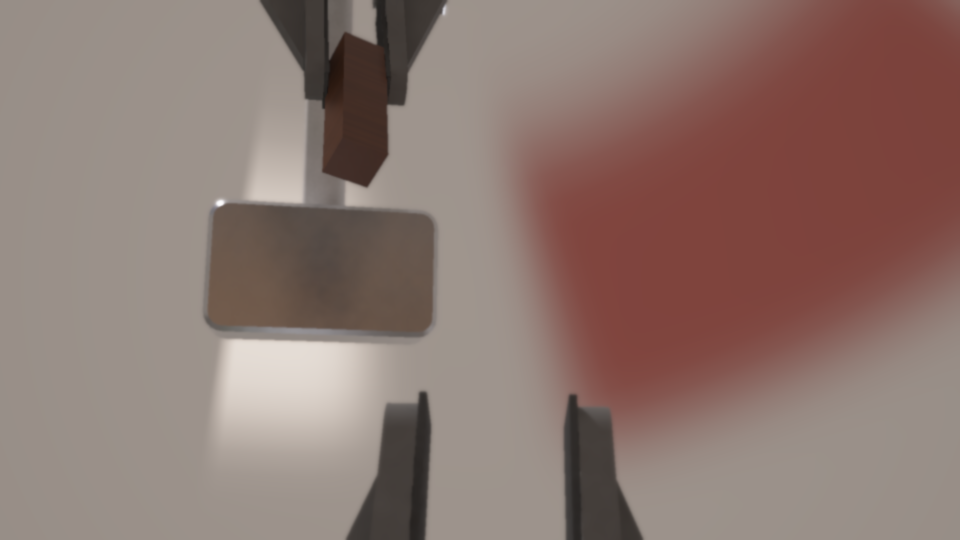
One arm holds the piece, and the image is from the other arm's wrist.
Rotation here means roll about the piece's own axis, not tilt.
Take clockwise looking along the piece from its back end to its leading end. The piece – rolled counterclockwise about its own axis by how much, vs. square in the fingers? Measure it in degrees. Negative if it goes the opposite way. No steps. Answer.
+20
